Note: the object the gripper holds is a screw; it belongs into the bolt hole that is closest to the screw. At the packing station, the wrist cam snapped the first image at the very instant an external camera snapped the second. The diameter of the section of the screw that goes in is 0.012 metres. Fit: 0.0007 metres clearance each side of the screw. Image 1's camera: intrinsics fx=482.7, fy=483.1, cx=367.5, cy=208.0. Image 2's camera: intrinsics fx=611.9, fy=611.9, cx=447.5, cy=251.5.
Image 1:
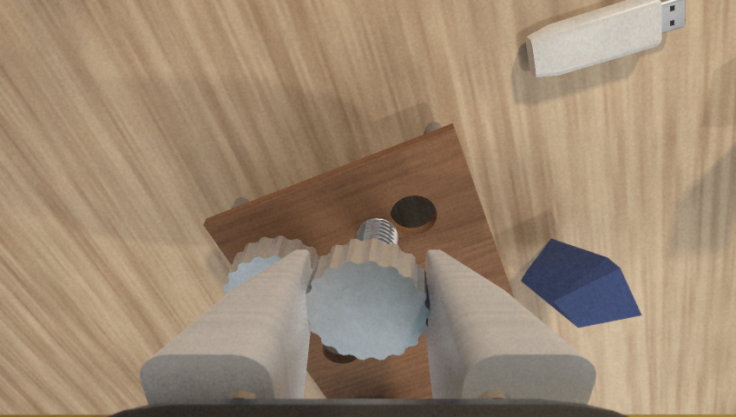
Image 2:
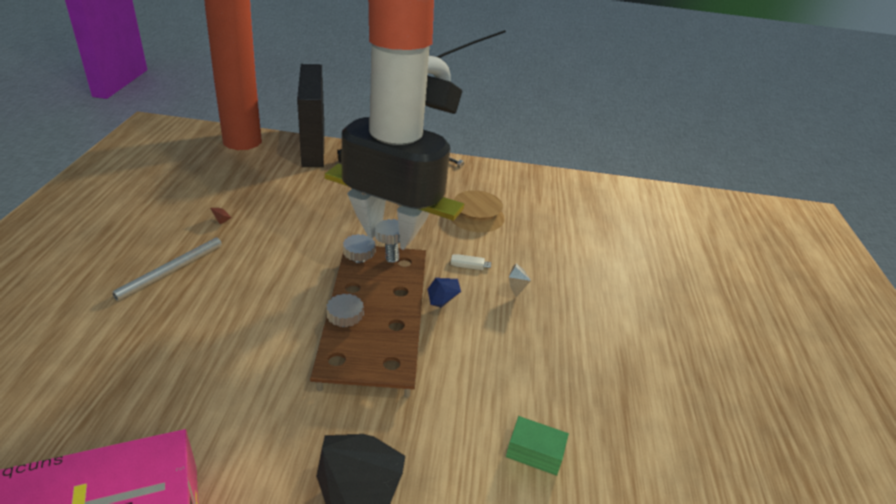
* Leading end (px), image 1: [377, 235]
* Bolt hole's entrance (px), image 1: [413, 215]
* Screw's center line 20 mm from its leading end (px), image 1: [371, 276]
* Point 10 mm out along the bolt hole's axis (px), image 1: [416, 235]
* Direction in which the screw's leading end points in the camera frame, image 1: [0.10, -0.47, 0.88]
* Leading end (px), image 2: [392, 259]
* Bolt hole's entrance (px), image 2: [404, 261]
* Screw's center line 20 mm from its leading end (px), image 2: [391, 240]
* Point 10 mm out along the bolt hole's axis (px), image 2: [404, 253]
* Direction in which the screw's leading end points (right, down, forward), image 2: [-0.02, 0.84, 0.54]
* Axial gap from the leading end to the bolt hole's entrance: 2.4 mm
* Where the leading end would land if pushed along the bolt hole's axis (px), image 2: [392, 261]
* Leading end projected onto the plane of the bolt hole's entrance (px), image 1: [377, 230]
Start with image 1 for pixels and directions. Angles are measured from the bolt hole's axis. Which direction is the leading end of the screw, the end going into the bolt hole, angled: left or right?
right
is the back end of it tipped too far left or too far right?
left
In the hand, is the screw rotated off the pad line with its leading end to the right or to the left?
Right
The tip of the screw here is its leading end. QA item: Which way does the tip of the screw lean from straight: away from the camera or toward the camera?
The tip leans 3° away from the camera.
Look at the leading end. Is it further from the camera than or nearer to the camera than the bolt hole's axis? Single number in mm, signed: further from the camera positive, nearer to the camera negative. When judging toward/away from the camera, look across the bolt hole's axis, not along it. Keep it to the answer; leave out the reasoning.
3.8
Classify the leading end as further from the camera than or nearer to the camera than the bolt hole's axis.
Further
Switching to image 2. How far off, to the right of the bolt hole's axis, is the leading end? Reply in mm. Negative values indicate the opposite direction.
-11.3
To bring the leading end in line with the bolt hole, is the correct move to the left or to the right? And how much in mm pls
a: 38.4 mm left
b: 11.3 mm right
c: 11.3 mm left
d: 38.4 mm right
b
